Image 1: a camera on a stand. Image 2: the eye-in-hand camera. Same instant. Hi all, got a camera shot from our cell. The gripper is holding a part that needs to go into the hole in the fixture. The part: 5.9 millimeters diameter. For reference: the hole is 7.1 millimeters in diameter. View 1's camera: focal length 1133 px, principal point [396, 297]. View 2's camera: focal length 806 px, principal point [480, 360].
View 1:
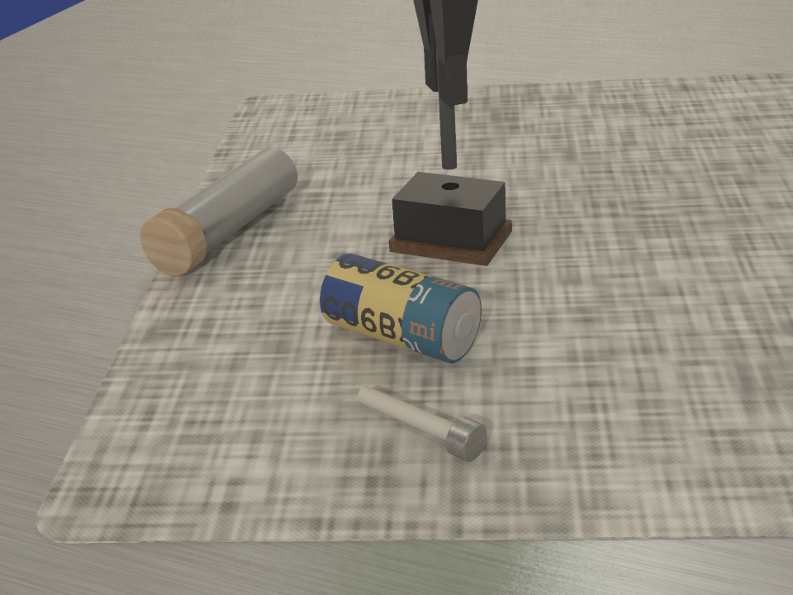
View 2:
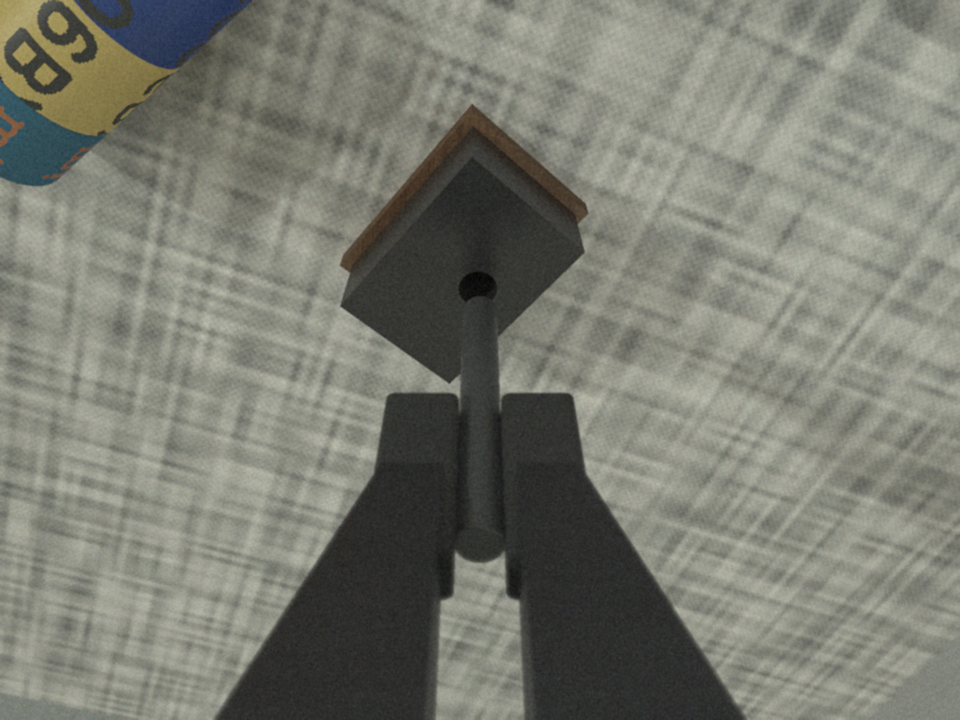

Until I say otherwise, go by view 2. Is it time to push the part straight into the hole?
Yes. It's lined up and straight, so push it straight in.
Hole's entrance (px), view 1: [450, 186]
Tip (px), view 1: [449, 166]
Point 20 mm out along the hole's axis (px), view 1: [448, 138]
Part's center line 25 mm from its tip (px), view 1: [446, 105]
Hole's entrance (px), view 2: [477, 288]
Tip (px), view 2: [480, 311]
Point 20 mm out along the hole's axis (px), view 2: [477, 346]
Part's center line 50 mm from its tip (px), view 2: [480, 514]
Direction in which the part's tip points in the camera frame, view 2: [0.00, -0.54, 0.84]
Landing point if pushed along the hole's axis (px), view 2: [480, 289]
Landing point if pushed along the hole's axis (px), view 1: [450, 185]
